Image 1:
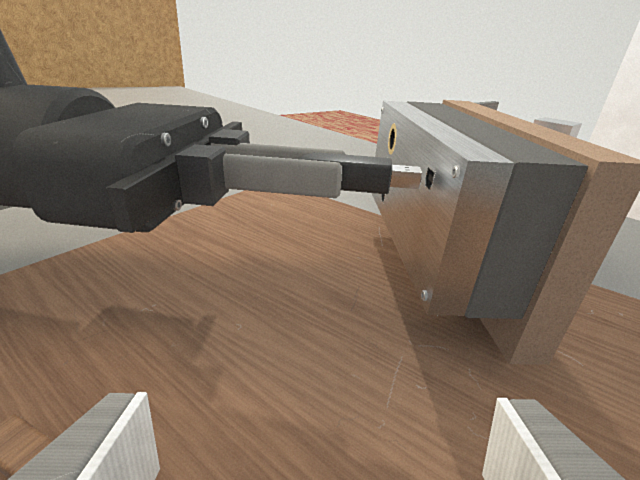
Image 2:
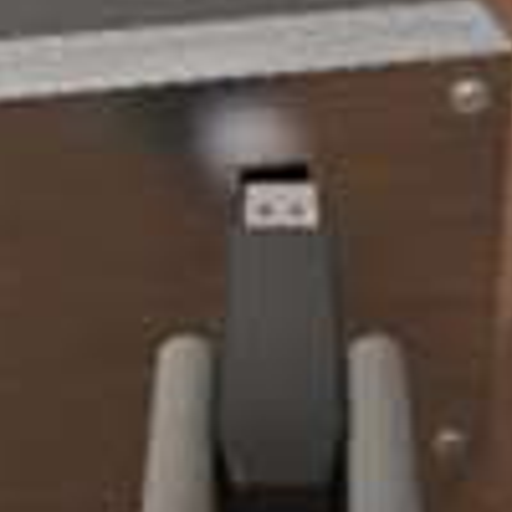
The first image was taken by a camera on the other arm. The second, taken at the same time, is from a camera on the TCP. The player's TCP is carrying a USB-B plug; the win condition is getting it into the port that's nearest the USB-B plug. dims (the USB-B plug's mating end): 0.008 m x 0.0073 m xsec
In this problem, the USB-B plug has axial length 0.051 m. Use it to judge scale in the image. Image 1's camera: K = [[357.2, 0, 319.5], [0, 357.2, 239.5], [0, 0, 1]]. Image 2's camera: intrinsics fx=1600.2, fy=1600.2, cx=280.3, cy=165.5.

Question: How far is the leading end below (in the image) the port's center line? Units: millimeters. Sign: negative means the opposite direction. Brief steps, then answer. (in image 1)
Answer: Leading end at [420, 178], port at [429, 178]
Gap along the axis ≈ 3.9 mm
Pushed straight in, it lands at [429, 178]
Its miss has a component of 0.2 px toward the bottom of the picture
Scale that way ≈ 2.5 px/mm
Offset = 0.2 / 2.5 = 0.1 mm
Final answer: 0.1

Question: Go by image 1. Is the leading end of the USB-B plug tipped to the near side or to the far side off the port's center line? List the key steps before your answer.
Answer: If it were straight, the USB-B plug would be seen about 71° from end-on
It's seen about 82° from end-on
Its rear end leans 82 - 71 = 11° to the far side, so its leading end points to the near side
Final answer: near side

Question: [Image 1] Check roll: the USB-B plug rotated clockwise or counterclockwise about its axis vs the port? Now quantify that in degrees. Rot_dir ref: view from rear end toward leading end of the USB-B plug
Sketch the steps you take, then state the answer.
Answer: Across its leading end, its midline runs from [418, 187] to [421, 169]
Matched to the port, that would run from [418, 187] to [421, 169]
So it's rolled about 0°
Final answer: 0°
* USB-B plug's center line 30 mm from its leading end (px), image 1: [346, 172]
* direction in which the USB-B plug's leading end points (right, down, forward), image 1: [0.99, 0.10, -0.11]
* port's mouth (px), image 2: [274, 193]
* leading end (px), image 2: [280, 210]
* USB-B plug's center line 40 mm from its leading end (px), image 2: [280, 437]
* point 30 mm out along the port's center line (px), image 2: [327, 338]
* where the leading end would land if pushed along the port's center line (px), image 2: [274, 194]

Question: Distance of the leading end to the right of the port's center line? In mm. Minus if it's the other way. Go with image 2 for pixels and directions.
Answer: 0.0
